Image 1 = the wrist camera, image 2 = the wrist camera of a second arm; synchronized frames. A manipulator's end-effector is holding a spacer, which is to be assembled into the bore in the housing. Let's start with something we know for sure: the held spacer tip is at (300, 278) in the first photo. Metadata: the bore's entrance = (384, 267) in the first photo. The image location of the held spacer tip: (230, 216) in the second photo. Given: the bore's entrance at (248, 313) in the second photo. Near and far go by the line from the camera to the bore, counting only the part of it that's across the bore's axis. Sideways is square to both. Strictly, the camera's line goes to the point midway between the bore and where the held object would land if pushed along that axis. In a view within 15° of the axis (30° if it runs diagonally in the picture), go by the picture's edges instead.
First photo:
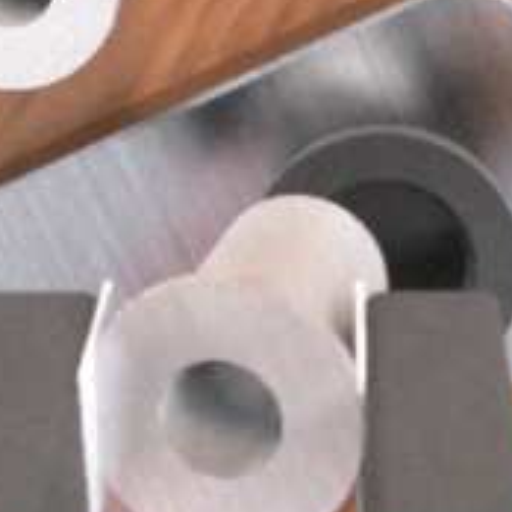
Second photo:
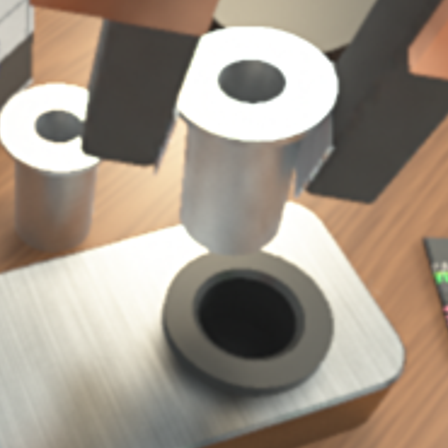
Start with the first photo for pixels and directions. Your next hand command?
Swing the spacer's tail end 6° right, pivoting on its tip. Shift the spacer 9.5 mm right and 5.1 mm to the far side. Then slide it straight in.
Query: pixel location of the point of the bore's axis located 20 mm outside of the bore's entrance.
(373, 333)
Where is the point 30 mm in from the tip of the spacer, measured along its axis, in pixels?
(230, 401)
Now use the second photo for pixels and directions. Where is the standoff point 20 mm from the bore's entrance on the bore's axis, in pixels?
(271, 254)
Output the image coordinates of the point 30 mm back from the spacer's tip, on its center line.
(249, 97)
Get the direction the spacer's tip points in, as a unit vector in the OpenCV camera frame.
[0.06, 0.56, 0.82]
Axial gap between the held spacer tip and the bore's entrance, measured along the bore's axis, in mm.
21.8 mm
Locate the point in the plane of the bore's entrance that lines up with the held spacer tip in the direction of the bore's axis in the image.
(209, 282)
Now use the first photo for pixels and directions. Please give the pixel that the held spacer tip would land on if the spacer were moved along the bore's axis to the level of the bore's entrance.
(320, 212)
